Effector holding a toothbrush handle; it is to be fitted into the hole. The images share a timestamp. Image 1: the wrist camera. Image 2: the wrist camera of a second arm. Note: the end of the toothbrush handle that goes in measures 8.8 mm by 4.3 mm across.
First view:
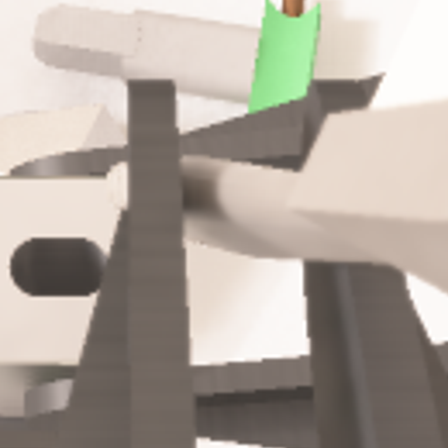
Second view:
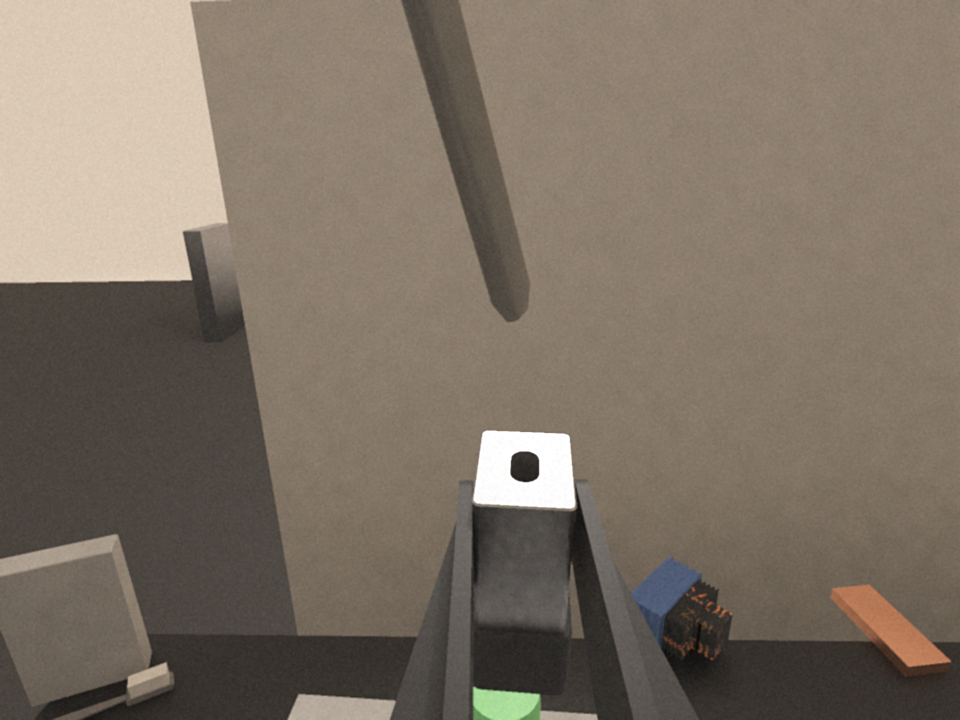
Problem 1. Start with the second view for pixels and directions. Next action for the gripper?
Swing the toothbrush handle's tail end 15° right and 5° farther from the camera, pivoting on its leading end. Turn it 27° counterclockwise, as seen from its tail end. Shift the toothbrush handle 2.2 mm right and 8.9 mm farther from the camera. Then guide it straight in.
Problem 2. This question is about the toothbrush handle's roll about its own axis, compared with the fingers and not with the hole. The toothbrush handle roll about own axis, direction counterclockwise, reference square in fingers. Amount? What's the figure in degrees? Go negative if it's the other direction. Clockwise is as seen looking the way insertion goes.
-28
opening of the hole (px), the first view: [58, 267]
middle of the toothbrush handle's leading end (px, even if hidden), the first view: [146, 198]
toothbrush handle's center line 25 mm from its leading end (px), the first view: [181, 202]
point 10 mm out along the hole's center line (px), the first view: [56, 245]
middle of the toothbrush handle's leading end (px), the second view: [516, 313]
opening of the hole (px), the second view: [524, 466]
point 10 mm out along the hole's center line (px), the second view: [526, 426]
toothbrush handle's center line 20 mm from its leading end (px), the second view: [484, 194]
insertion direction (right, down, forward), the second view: [0.01, 0.88, 0.47]
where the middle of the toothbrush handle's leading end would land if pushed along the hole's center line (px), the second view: [512, 494]
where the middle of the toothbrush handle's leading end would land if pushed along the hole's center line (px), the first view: [141, 288]
